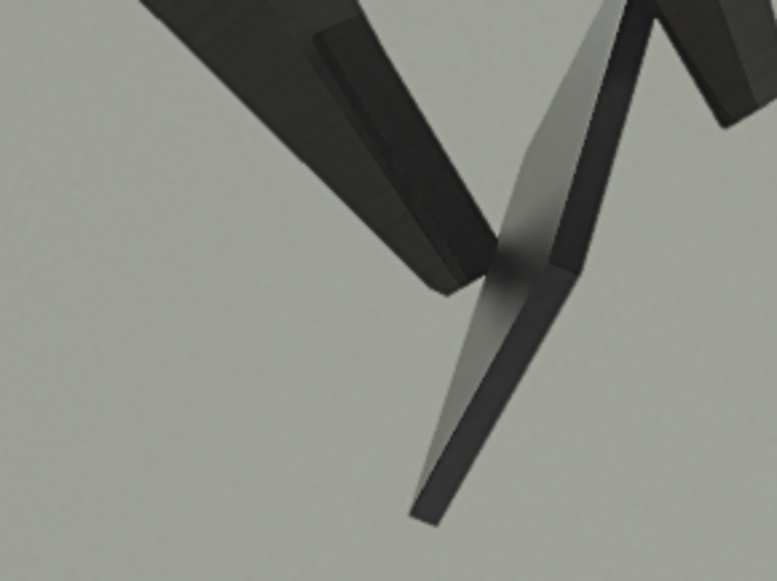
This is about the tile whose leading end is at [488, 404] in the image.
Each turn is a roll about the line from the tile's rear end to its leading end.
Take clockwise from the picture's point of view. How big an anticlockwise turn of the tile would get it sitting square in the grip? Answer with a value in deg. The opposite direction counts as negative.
-24
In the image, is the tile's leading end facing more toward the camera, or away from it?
Toward
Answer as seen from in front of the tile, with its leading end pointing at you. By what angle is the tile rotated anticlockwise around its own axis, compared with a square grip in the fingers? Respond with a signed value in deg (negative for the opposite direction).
24
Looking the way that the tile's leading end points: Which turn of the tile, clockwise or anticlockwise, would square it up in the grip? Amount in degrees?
24 degrees anticlockwise
